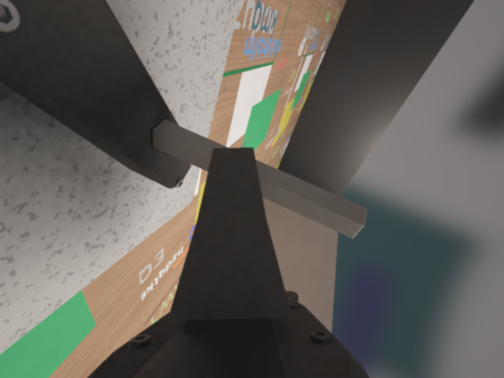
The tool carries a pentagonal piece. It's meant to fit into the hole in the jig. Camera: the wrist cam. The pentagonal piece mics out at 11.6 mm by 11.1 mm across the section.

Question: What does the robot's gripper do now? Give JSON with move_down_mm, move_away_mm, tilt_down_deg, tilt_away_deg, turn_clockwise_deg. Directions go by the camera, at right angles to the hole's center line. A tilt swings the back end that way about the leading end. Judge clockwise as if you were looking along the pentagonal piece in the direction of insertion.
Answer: {"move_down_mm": 0.3, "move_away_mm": -0.1, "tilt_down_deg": 0, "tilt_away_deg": 0, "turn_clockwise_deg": 0}
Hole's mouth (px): (160, 134)
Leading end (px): (161, 134)
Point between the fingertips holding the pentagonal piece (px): (235, 159)
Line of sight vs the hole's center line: 57°
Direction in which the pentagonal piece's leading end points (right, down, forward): [-0.90, -0.41, 0.12]
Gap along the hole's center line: 0.2 mm
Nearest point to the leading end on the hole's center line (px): (160, 134)
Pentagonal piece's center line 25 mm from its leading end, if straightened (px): (215, 158)
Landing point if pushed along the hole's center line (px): (160, 133)
